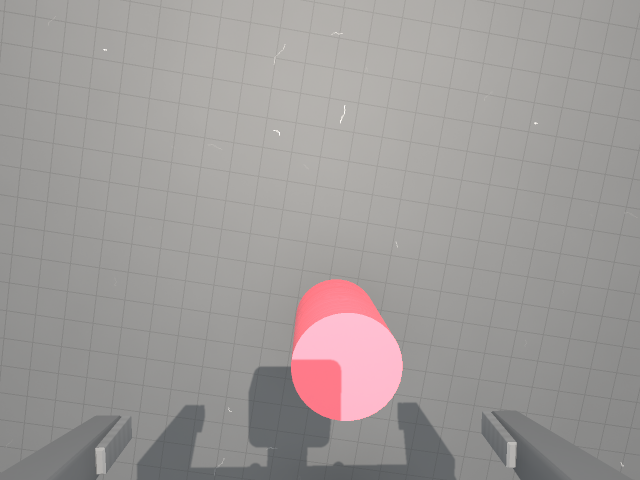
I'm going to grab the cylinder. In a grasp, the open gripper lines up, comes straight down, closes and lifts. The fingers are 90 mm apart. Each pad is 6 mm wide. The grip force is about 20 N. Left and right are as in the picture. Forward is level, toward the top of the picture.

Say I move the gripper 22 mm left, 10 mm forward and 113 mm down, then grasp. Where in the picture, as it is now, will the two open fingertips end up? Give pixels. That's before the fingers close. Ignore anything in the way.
(173, 293) and (353, 292)

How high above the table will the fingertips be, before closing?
34 mm

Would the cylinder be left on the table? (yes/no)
yes

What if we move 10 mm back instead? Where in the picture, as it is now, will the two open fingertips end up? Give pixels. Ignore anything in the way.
(133, 461) and (479, 456)

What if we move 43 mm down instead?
(179, 364) and (435, 361)

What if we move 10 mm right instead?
(169, 425) and (517, 421)

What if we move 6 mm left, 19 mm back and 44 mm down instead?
(163, 414) and (415, 411)

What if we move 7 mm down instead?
(142, 412) and (471, 408)
